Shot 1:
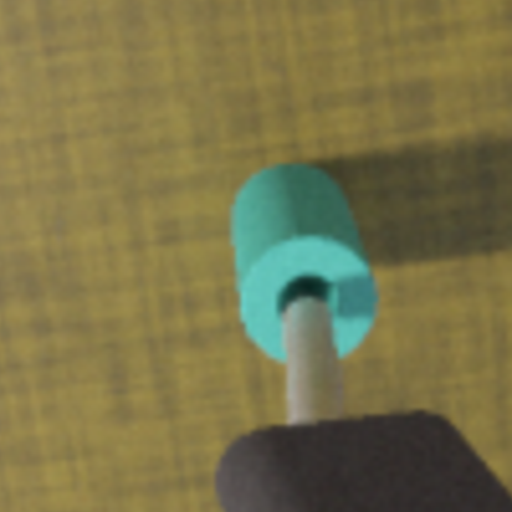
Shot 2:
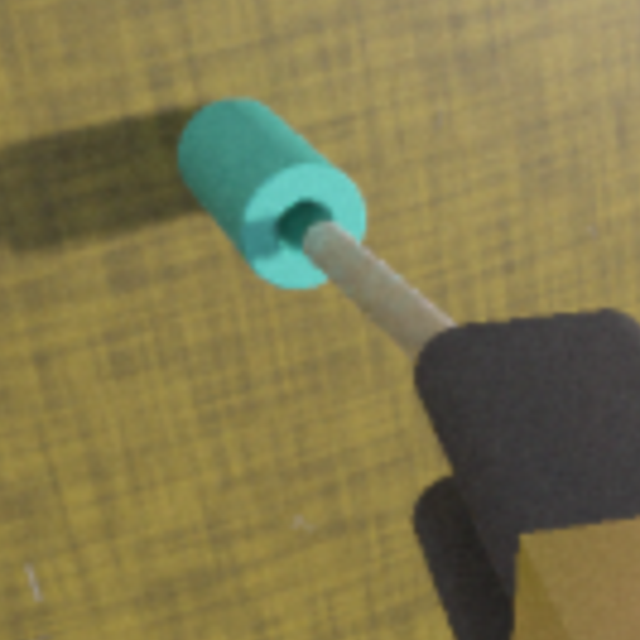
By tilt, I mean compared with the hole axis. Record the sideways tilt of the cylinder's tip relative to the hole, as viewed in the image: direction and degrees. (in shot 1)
Right, 3°
